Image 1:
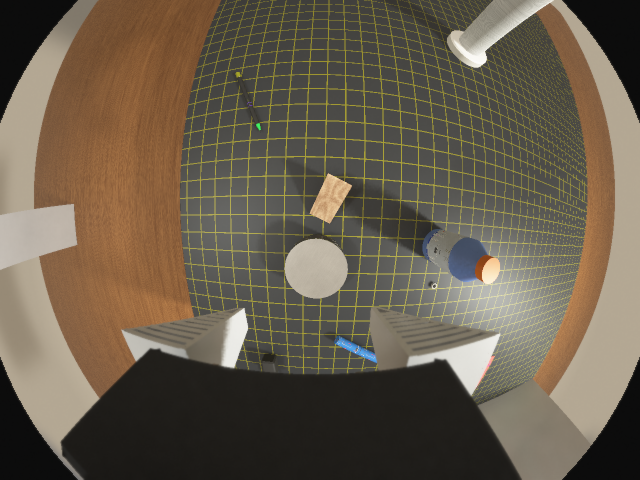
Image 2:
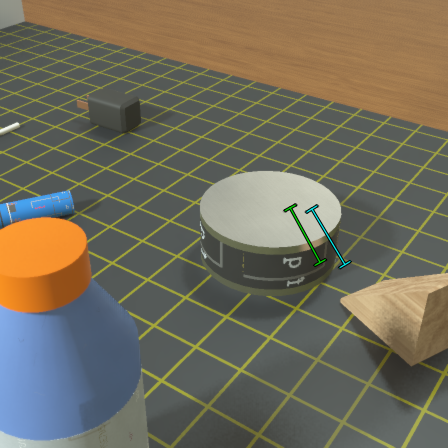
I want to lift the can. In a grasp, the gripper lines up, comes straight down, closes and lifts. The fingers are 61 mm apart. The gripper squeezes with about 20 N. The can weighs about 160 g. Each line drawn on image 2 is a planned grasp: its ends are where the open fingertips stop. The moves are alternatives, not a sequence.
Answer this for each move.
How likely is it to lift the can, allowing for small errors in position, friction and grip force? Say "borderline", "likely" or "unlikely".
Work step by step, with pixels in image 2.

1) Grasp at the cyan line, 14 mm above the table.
Open fingertips: (311, 209) and (344, 264)
Way in: a finger hits the can at (309, 178).
Answer: unlikely

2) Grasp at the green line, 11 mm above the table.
Open fingertips: (290, 207) and (320, 262)
Way in: a finger hits the can at (293, 174).
Answer: unlikely
